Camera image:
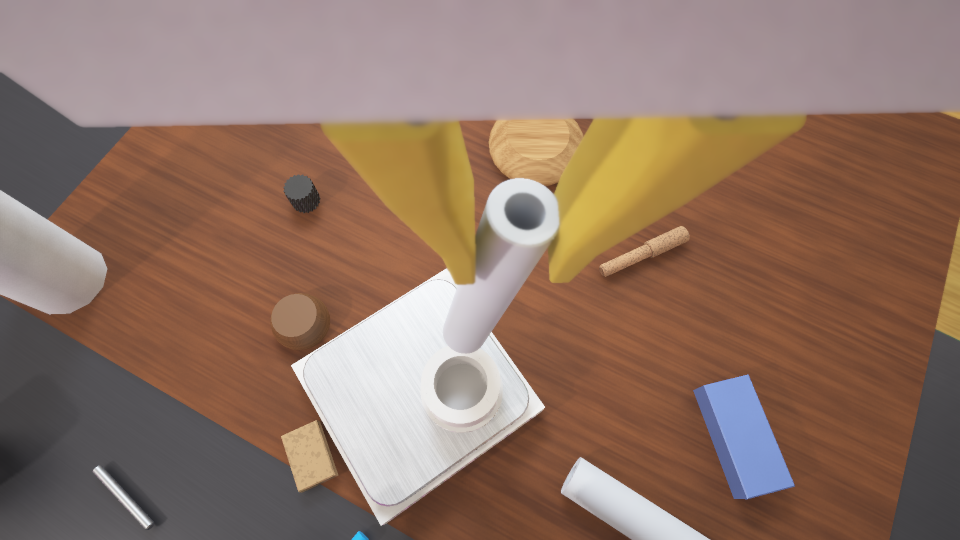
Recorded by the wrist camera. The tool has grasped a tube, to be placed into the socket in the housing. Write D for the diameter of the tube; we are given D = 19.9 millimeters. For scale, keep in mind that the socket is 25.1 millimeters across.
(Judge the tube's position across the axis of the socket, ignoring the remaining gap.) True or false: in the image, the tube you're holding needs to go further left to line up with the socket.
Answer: True
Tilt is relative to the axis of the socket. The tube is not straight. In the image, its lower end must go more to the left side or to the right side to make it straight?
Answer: right
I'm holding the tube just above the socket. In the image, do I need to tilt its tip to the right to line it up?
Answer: Yes
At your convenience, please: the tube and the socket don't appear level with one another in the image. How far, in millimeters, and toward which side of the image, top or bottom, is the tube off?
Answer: Toward the top, 19.6 mm
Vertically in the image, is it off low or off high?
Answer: High
